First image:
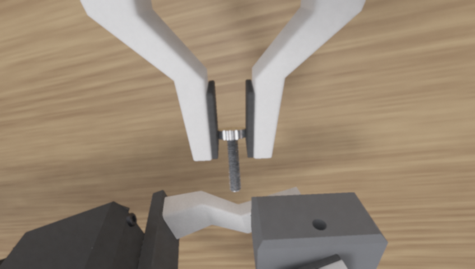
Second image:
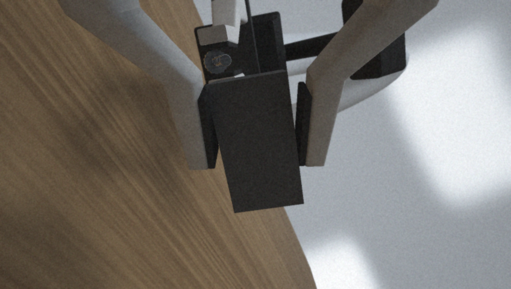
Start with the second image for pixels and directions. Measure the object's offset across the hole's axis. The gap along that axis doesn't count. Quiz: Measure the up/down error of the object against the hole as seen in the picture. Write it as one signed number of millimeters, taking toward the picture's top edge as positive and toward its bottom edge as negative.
+24 mm
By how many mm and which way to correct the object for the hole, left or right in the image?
16 mm right
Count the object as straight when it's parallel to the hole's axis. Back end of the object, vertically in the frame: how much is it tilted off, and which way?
2°, down
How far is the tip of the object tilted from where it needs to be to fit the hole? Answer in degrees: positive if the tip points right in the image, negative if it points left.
+20°
